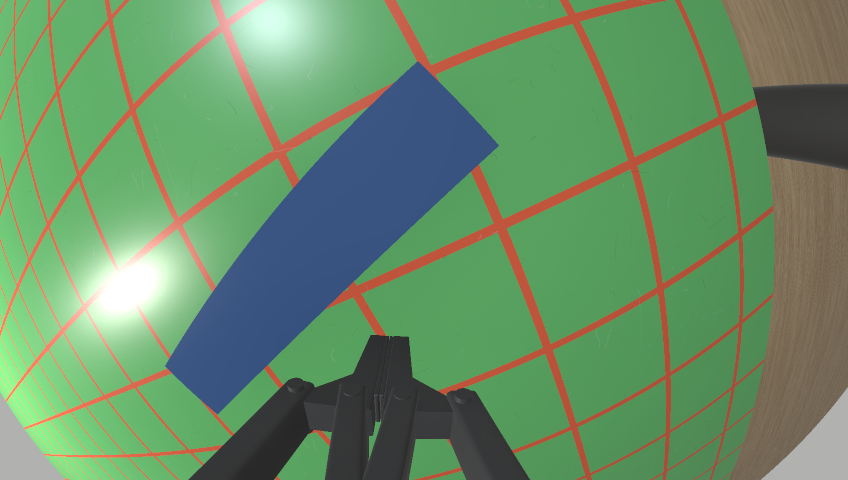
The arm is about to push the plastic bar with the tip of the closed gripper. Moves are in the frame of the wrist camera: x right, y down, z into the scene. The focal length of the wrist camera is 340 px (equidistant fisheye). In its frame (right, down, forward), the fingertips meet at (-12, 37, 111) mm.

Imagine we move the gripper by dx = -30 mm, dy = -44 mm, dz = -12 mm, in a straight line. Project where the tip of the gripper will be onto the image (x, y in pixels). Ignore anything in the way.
(289, 215)

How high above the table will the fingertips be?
15 mm

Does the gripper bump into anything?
Yes

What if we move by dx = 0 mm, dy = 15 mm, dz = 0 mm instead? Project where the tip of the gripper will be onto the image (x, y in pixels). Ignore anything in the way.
(390, 389)

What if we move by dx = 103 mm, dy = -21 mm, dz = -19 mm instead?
(689, 284)
